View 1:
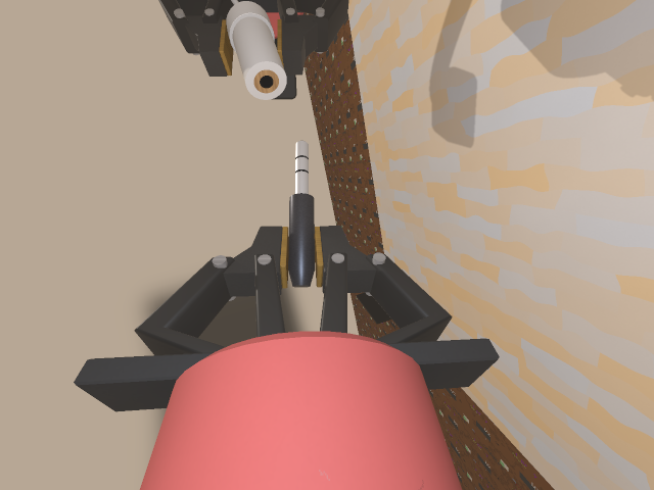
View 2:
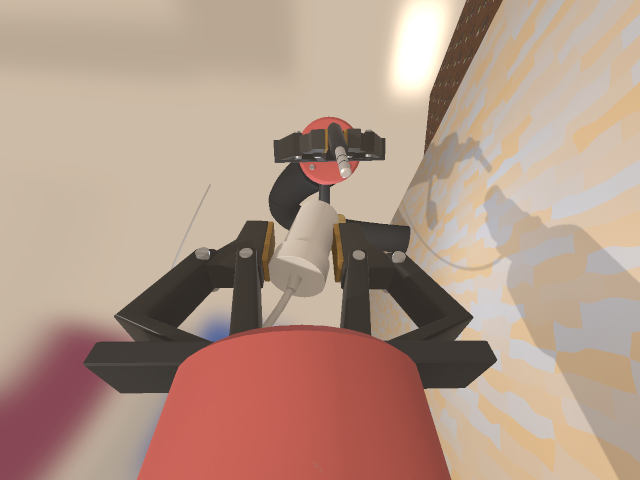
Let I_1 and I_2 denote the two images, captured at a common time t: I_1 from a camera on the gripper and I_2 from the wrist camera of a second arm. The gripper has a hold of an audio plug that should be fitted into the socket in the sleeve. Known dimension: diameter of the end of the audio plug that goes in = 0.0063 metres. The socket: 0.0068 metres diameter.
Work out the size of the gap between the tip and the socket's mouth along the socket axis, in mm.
31.8
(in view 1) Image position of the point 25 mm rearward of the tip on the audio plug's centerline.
(301,189)
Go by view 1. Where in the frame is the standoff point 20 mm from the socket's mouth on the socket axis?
(276,113)
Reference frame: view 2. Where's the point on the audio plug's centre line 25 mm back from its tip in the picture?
(340,153)
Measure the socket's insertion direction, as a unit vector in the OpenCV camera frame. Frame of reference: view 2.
[-0.21, 0.64, -0.74]
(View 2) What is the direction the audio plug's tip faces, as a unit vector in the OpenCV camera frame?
[0.07, 0.69, -0.72]
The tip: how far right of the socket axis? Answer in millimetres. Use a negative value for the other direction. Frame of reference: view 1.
7.0
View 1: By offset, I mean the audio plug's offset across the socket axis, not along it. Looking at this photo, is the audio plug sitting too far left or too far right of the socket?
It's sitting too far right.
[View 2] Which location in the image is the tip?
(346,173)
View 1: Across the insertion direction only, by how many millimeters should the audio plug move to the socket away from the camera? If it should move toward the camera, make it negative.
-10.8 mm
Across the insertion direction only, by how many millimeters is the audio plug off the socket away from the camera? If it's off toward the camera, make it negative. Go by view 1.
+10.8 mm
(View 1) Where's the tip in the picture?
(302,143)
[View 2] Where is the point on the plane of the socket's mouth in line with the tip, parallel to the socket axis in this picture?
(336,203)
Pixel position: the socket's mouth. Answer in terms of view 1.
(266,82)
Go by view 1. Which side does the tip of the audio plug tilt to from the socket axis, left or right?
Right
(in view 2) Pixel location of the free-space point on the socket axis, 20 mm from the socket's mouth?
(326,197)
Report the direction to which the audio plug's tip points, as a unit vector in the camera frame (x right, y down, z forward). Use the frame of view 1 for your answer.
[-0.02, -0.96, 0.28]
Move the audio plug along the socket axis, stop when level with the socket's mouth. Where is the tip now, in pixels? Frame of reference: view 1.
(285,95)
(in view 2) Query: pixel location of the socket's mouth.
(318,217)
